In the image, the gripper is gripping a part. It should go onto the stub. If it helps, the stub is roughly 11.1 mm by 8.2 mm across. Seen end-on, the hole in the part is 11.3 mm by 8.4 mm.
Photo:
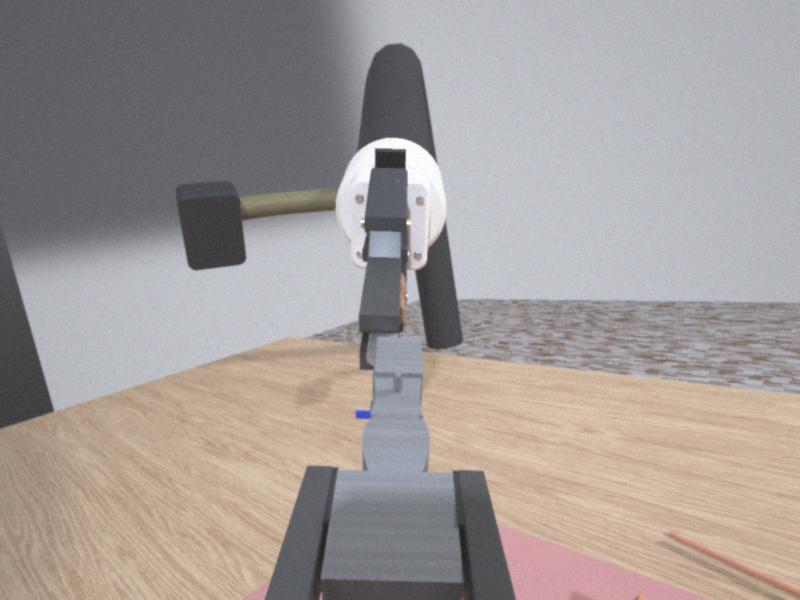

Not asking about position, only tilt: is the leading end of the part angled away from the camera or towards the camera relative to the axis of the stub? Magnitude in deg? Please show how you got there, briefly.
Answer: If it were straight, the part would be seen about 29° from end-on
It's seen about 33° from end-on
Its rear end leans 33 - 29 = 4° away from the camera, so its leading end points towards the camera
Answer: Towards, 4°
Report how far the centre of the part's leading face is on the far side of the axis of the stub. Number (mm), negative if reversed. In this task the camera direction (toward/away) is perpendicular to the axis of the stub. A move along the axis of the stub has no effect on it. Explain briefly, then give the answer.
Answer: Leading end at (398, 352), stub at (381, 357)
Gap along the axis ≈ 1.3 mm
Pushed straight on, it lands at (398, 350)
Its miss has a component of 7.4 px towards the camera
Scale that way ≈ 2.47 px/mm
Offset = 7.4 / 2.47 = 3.0 mm
Answer: -3.0
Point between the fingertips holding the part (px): (394, 491)
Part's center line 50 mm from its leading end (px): (395, 454)
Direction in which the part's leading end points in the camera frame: [0.01, -0.47, 0.88]
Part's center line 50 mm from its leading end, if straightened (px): (395, 442)
